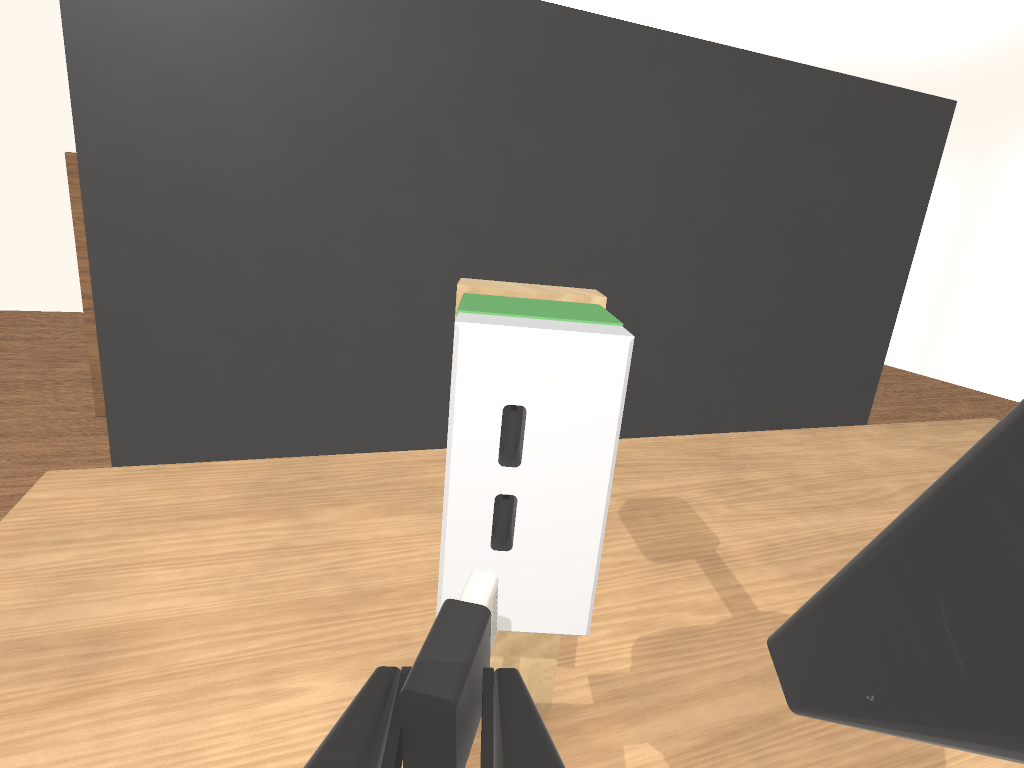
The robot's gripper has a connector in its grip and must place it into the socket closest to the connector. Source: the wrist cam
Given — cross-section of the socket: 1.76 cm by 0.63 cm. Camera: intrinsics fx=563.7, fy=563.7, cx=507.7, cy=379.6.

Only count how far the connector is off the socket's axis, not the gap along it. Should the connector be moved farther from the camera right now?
Yes

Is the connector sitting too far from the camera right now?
No

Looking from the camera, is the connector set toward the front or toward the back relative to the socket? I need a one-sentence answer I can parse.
It is set toward the front.

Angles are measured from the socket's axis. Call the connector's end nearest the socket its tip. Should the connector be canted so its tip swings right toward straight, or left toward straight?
Left

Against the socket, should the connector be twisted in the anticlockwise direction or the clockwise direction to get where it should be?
clockwise

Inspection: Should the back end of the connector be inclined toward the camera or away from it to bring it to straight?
The back end should be inclined 4° toward the camera.

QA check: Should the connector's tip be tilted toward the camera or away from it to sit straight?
The tip should be tilted 4° away from the camera.

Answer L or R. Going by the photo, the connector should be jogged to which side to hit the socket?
R
